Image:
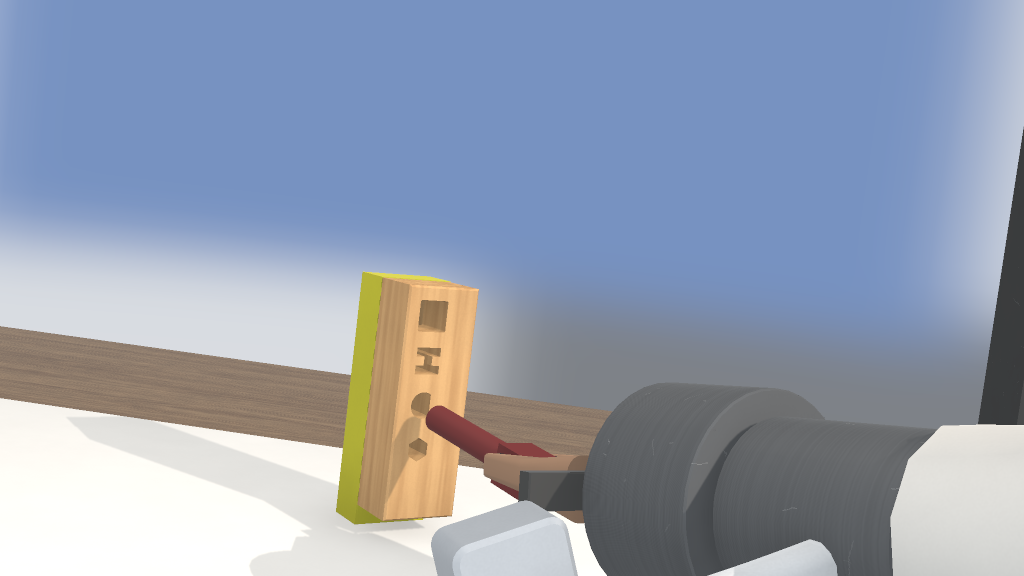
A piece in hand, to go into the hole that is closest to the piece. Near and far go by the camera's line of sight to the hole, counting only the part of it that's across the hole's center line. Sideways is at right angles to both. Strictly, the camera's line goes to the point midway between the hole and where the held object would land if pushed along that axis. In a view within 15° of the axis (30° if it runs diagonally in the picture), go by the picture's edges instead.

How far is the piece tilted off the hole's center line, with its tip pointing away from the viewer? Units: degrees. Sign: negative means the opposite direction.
-5

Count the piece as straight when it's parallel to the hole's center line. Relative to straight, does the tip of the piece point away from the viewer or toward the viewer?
toward

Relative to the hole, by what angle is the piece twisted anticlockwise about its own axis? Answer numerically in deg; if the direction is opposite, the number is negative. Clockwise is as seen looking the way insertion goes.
-2

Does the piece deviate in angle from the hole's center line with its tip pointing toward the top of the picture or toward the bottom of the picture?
Up

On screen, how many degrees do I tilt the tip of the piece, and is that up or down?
4°, down

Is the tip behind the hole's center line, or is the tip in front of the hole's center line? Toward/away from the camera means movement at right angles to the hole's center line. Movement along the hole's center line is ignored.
Behind

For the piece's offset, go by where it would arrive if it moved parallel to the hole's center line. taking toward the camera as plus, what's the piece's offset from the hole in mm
-2.0 mm
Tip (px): (436, 417)
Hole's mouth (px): (422, 405)
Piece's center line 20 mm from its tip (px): (461, 432)
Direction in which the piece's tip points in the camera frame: [-0.59, -0.23, 0.77]
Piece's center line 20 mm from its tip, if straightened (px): (459, 428)
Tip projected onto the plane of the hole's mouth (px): (423, 412)
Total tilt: 7°
